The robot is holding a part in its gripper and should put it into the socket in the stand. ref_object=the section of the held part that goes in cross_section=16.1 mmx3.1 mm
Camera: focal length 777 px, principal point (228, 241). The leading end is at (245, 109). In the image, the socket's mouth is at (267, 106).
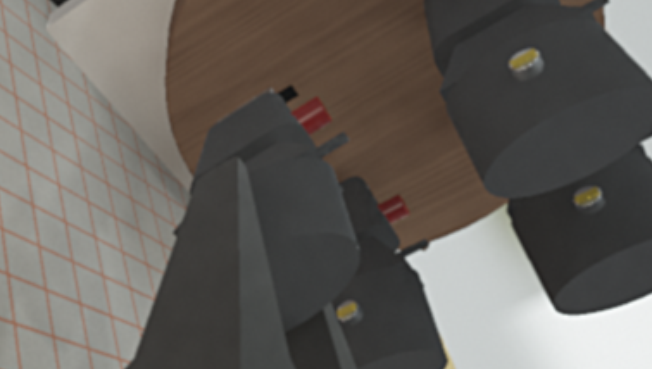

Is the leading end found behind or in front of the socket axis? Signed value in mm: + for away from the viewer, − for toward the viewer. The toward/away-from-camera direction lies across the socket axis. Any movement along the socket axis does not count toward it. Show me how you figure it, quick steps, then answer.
Leading end at (245, 109), socket at (267, 106)
Gap along the axis ≈ 14.5 mm
Pushed straight in, it lands at (242, 80)
Its miss has a component of 29.3 px toward the viewer
Scale that way ≈ 3.44 px/mm
Offset = 29.3 / 3.44 = 8.5 mm
Final answer: -8.5

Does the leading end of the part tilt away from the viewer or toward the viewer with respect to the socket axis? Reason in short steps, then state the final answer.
Leading end at (245, 109)
50 mm back along its center line: (256, 208)
If it were straight, that would be at (259, 241)
The difference has a component of 32.0 px toward the viewer
At about 4.15 px/mm, that's 32.0 / 4.15 = 7.7 mm
Its rear end leans asin(7.7 / 50) = 9° that way, so its leading end points away from the viewer
Final answer: away

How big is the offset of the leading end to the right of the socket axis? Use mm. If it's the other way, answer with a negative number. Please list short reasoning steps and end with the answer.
Leading end at (245, 109), socket at (267, 106)
Gap along the axis ≈ 14.5 mm
Pushed straight in, it lands at (242, 80)
Its miss has a component of 21.2 px to the left
Scale that way ≈ 3.88 px/mm
Offset = 21.2 / 3.88 = 5.5 mm
Final answer: -5.5

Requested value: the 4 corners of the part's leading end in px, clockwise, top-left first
(216, 121), (269, 87), (275, 96), (222, 130)

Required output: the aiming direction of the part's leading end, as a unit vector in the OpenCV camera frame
[-0.02, -0.51, 0.86]

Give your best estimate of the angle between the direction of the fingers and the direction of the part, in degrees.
9 degrees

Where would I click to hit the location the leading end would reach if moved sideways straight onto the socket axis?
(271, 136)
